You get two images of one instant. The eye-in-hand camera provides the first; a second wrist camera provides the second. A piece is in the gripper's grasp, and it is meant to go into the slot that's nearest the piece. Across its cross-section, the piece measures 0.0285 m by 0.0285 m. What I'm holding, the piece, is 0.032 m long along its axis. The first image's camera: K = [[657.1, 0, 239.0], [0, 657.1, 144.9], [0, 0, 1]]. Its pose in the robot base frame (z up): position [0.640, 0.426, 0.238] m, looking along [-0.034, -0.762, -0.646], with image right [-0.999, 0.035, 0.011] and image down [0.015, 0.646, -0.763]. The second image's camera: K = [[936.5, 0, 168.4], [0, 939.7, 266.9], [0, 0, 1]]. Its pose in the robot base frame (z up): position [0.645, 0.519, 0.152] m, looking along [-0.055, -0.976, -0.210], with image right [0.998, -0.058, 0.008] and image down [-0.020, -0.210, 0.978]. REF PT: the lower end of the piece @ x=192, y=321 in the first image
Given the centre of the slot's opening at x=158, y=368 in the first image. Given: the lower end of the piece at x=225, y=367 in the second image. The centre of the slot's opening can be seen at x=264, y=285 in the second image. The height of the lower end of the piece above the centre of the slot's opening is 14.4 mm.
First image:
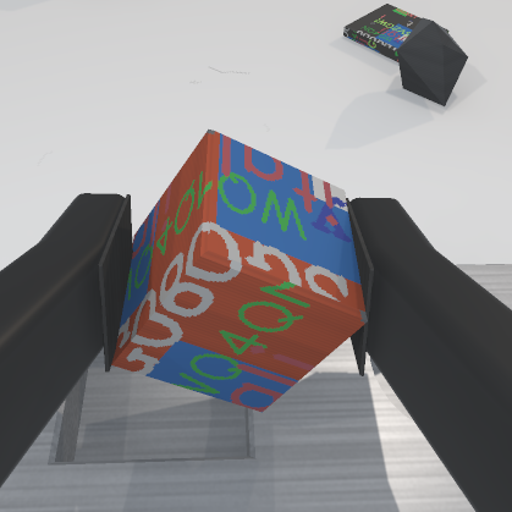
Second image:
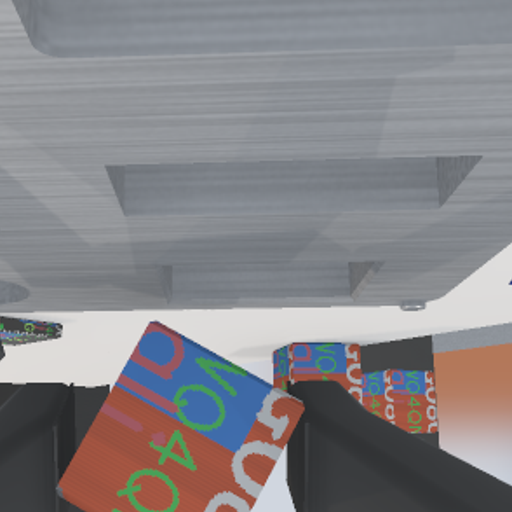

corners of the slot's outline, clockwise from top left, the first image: x=82, y=297, x=242, y=294, x=250, y=453, x=53, y=459
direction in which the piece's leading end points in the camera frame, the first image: [-0.50, 0.67, 0.54]
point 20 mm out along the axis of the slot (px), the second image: x=268, y=398
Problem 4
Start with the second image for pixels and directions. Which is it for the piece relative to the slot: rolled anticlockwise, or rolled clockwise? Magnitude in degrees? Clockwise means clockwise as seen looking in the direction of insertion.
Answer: clockwise, 3°
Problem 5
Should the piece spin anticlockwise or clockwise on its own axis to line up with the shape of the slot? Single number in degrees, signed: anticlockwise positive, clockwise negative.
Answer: +3
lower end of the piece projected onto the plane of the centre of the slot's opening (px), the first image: x=195, y=363
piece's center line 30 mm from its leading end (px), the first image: x=279, y=223
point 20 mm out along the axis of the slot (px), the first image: x=150, y=307
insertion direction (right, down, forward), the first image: [-0.01, 0.76, 0.65]
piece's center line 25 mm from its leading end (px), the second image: x=155, y=494
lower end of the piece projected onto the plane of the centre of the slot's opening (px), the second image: x=223, y=287
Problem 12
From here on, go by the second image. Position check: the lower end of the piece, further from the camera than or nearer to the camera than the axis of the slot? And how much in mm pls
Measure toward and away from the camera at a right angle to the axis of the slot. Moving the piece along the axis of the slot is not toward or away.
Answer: further, 0.6 mm
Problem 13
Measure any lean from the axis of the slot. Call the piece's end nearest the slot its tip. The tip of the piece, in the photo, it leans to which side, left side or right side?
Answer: right
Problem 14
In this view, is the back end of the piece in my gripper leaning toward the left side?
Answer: Yes
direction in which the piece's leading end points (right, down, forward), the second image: [0.49, -0.86, 0.15]
